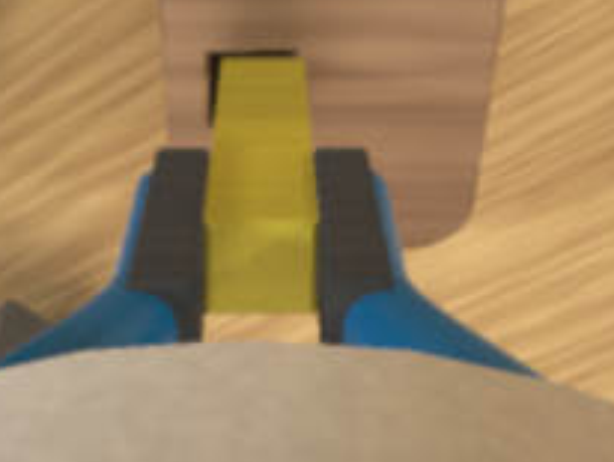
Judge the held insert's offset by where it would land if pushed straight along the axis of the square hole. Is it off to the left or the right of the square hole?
right

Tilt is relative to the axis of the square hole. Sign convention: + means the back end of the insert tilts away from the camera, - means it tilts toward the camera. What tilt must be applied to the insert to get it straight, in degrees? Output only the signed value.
+11

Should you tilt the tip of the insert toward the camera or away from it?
toward

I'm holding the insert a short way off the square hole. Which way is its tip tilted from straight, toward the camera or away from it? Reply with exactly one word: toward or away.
away
